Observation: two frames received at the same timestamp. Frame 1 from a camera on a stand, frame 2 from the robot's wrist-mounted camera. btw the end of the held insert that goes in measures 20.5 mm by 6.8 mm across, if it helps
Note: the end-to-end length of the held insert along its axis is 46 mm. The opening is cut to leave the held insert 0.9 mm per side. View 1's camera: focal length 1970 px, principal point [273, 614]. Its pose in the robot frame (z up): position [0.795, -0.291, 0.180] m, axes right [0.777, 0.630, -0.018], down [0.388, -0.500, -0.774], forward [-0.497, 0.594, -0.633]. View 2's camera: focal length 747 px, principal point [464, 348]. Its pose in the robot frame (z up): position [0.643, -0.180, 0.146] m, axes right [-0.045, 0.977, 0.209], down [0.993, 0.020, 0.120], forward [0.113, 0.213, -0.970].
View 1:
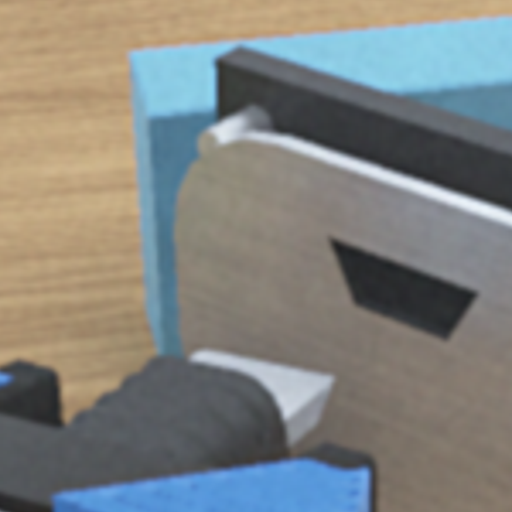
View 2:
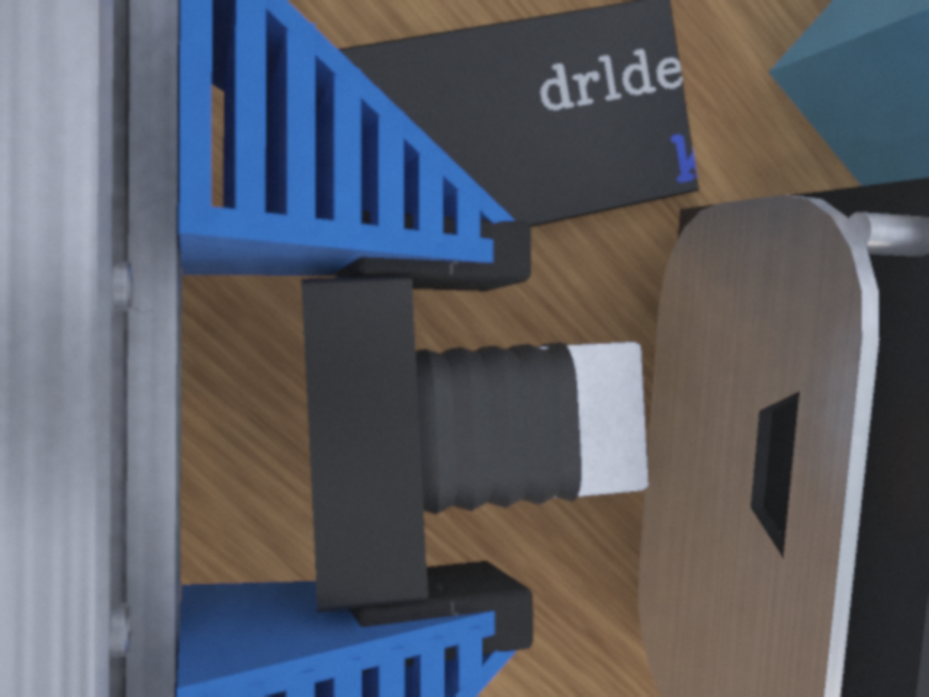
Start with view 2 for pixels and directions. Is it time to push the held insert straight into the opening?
No. Swing the held insert's rear end 4 deg up in the image, pivoting on its tip. Roll it 8 deg clockwise, as seen from its rear end. Shift the held insert 7.6 mm down in the image and 5.2 mm closer to the camera. Then guide it straight in.
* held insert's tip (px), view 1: [272, 386]
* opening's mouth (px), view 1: [401, 293]
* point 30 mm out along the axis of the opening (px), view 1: [248, 397]
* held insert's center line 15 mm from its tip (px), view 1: [199, 444]
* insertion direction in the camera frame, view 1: [0.63, -0.50, 0.59]
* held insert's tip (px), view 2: [634, 414]
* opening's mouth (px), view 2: [772, 467]
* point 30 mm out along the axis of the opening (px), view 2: [570, 470]
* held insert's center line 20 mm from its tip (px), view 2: [499, 423]
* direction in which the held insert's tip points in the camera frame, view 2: [0.98, -0.05, 0.20]
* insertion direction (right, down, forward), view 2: [0.98, 0.02, 0.21]
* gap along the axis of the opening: 18.2 mm
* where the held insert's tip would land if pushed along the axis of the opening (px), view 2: [748, 414]
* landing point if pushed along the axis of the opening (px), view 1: [361, 325]

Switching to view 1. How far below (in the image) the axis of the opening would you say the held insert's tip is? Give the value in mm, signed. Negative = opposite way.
0.5

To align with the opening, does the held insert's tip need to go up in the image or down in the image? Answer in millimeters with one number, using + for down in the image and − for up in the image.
-0.5

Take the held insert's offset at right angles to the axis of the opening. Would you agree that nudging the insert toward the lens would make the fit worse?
No
